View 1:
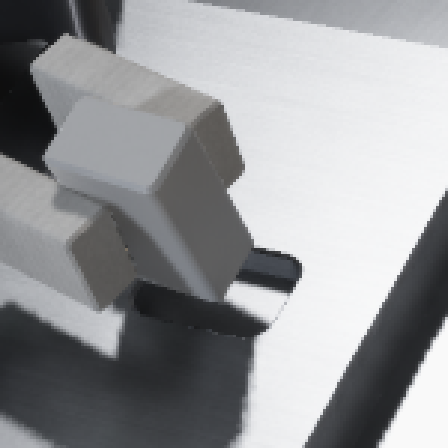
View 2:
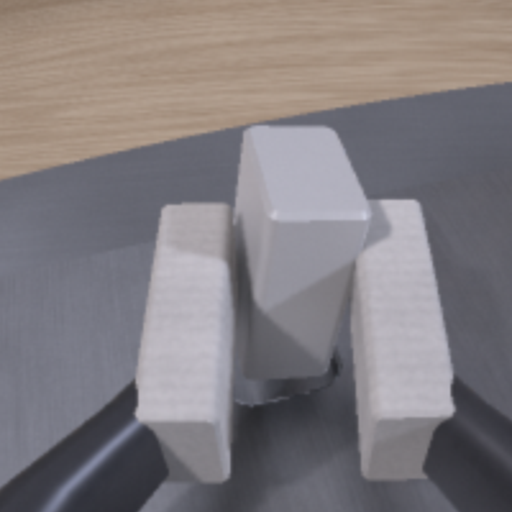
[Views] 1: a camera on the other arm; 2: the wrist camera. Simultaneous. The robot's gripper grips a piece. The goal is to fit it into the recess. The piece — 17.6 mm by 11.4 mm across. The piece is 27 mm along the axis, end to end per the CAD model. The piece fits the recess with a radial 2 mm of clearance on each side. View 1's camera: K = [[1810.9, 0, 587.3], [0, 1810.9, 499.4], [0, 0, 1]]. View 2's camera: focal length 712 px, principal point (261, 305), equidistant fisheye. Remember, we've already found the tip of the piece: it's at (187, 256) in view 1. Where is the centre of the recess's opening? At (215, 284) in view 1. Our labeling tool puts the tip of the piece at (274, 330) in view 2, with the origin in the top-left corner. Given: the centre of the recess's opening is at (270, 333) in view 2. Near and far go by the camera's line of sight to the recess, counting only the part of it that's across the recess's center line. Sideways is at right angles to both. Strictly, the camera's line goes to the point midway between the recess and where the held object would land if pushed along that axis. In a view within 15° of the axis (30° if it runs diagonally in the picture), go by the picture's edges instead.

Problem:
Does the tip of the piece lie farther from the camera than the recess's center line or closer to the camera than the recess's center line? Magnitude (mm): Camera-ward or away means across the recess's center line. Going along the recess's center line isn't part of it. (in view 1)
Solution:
Farther, 2 mm

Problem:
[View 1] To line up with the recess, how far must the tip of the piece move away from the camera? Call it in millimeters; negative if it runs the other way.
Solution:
-2

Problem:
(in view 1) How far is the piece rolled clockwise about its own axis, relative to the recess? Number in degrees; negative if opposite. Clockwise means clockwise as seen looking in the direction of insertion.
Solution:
4

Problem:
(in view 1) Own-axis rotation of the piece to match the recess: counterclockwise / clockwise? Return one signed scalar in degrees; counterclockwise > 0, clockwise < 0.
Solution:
4

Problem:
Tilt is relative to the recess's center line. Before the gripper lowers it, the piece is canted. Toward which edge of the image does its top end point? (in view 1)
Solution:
Left

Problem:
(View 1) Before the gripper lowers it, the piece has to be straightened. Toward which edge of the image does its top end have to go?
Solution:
Right

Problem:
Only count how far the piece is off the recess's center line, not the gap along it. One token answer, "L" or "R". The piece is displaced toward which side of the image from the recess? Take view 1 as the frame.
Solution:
L

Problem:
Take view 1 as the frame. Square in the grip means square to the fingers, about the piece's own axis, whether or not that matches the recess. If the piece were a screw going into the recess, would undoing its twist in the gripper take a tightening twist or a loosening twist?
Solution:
It would take a tightening twist of 11 degrees.

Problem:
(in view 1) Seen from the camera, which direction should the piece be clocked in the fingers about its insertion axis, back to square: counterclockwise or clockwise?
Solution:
clockwise

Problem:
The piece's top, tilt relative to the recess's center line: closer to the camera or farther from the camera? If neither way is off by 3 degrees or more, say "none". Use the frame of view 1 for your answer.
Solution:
Closer
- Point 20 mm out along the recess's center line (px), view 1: (179, 182)
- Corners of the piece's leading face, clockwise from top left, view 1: (155, 213), (253, 242), (220, 301), (121, 270)
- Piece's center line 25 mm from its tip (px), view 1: (121, 150)
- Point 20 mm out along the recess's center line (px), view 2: (260, 230)
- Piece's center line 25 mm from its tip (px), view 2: (302, 180)
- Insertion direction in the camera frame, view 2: [0.07, 0.66, 0.75]
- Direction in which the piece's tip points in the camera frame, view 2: [-0.12, 0.69, 0.71]
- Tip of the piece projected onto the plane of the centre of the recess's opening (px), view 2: (275, 351)
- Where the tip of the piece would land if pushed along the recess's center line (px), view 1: (195, 279)

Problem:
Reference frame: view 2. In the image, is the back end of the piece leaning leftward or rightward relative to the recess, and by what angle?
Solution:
Rightward, 11°
